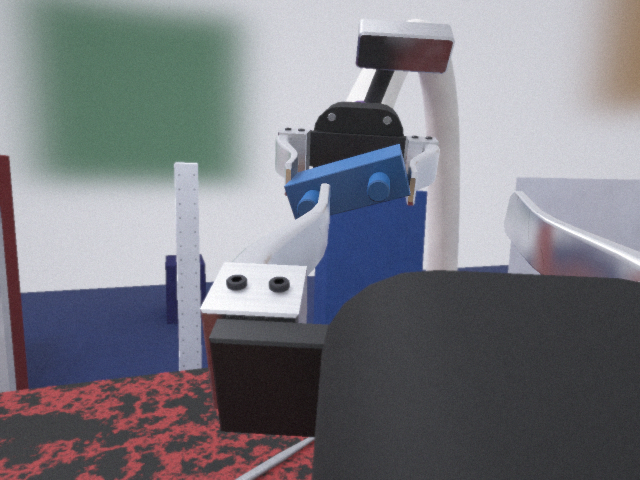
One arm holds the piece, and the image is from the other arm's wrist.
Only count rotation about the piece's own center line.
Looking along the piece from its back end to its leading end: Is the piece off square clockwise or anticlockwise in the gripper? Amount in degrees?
Clockwise, 20°

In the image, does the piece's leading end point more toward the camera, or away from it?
Toward

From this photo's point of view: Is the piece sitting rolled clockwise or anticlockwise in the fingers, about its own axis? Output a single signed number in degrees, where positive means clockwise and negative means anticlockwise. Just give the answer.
-20

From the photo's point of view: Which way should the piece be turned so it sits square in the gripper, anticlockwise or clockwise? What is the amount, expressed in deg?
Clockwise, 20°
